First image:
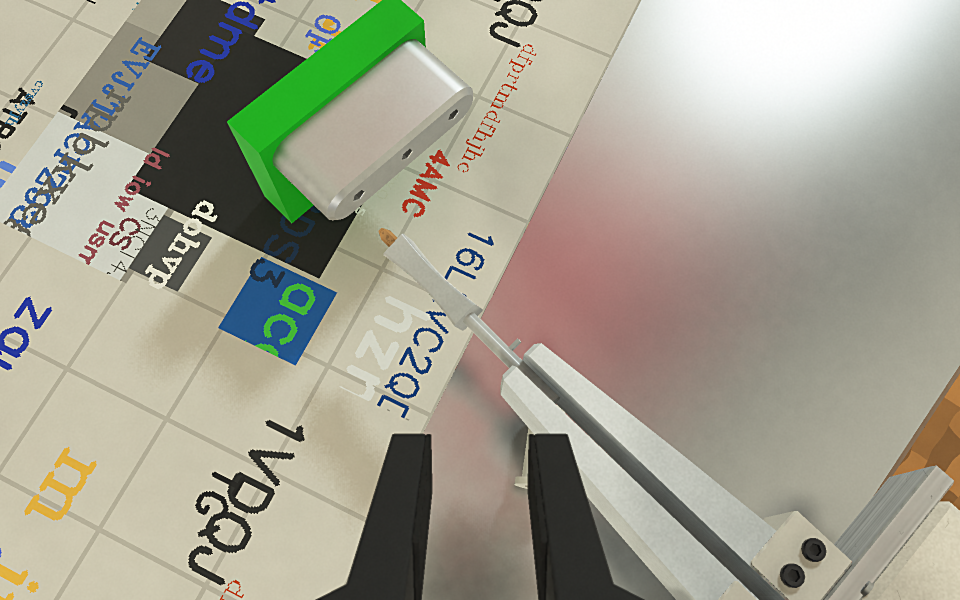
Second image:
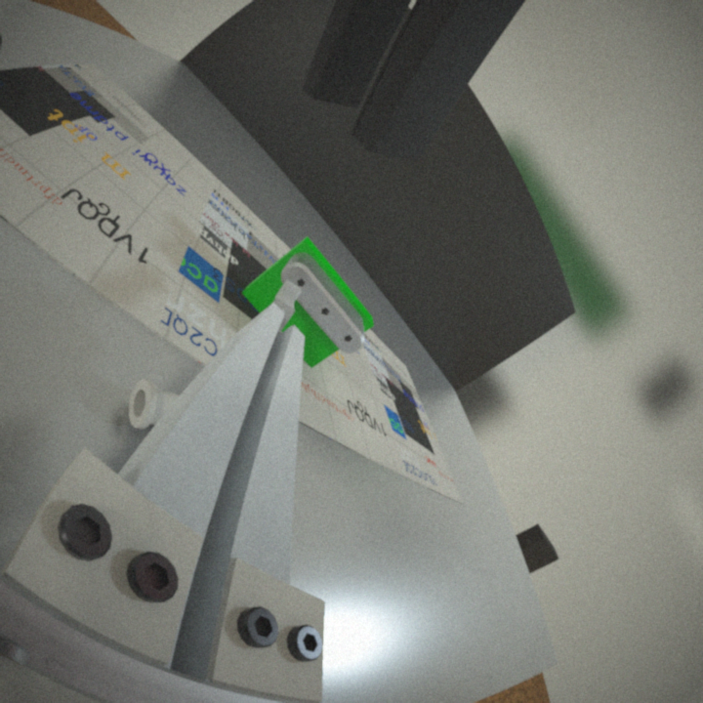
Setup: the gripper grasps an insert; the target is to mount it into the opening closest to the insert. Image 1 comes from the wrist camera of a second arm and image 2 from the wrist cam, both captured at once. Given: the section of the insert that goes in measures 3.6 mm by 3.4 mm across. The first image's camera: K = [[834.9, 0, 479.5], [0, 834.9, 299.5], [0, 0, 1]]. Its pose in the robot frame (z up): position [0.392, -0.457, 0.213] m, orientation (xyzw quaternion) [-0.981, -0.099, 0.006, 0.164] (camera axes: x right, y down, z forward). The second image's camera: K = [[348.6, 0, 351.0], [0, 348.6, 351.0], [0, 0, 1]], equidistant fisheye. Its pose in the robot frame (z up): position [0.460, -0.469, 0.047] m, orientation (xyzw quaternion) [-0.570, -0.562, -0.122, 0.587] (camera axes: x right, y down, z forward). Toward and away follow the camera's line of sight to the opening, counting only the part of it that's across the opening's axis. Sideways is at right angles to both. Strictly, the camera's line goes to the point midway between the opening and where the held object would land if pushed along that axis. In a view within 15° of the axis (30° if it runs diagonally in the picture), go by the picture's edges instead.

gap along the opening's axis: 11 mm
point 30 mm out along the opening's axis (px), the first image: (433, 266)
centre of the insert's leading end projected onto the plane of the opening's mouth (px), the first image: (353, 204)
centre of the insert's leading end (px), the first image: (380, 230)
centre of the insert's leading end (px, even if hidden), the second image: (290, 289)

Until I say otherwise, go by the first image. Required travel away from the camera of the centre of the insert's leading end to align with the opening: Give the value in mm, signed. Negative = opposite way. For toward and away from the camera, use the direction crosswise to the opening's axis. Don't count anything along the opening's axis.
-2

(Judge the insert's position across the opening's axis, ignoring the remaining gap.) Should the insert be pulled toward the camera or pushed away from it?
pulled
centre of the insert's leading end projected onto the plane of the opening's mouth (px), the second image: (294, 282)

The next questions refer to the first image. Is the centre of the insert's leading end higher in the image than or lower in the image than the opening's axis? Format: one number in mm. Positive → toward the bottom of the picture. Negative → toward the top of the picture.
3

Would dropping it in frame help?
No

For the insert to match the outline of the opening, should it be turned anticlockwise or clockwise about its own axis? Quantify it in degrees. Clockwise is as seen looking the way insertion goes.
Unclear from this view: somewhere between 45.0° clockwise and 12.0° clockwise. I'd look again from closer, or from another side.
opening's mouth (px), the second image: (300, 283)
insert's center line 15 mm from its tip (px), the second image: (286, 298)

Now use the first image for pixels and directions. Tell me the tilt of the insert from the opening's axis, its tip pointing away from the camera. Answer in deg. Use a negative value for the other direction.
4.5

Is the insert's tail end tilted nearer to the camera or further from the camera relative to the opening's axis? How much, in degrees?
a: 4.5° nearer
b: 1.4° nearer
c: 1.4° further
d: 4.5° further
a
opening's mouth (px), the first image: (359, 195)
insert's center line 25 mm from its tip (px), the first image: (440, 289)
